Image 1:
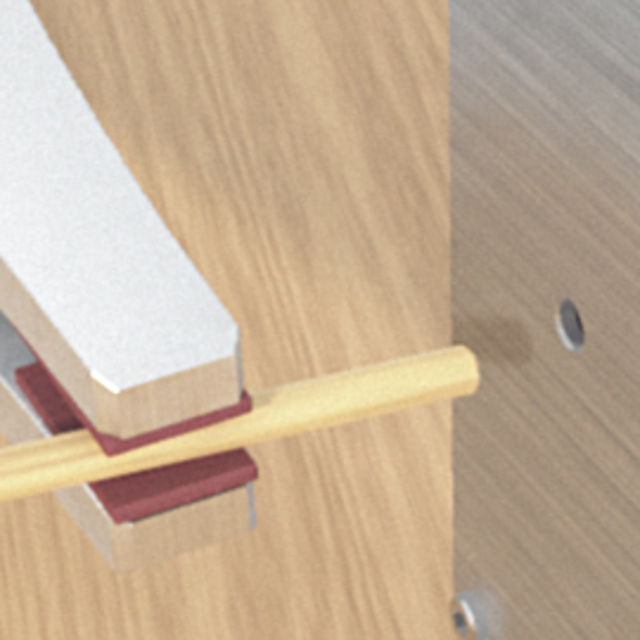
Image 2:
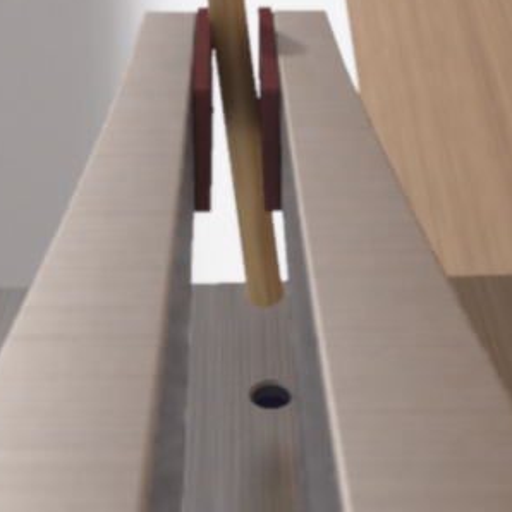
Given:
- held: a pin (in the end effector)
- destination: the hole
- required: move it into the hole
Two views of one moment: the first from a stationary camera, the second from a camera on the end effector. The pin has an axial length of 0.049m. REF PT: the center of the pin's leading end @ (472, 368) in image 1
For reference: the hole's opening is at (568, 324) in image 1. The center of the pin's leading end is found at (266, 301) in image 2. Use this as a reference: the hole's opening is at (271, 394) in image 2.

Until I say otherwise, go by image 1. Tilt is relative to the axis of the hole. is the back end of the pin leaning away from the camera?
no

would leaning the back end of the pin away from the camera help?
yes

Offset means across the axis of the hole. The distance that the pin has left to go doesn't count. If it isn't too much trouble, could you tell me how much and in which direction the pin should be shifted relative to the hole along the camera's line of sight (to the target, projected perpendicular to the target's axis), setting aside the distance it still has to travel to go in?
2.0 mm away from the camera

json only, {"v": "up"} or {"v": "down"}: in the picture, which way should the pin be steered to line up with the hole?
{"v": "up"}

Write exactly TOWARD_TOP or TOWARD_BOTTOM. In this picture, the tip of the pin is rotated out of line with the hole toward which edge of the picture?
TOWARD_BOTTOM

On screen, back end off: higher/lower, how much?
Higher, 4°
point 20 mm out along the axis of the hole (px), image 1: (374, 381)
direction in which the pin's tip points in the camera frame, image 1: [0.92, -0.18, 0.35]
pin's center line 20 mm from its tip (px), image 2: (246, 151)
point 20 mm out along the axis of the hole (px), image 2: (265, 247)
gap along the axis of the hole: 11.3 mm
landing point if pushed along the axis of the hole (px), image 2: (269, 381)
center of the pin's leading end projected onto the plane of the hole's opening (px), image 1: (581, 335)

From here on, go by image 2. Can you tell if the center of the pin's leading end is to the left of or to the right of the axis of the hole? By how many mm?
left, 0.1 mm
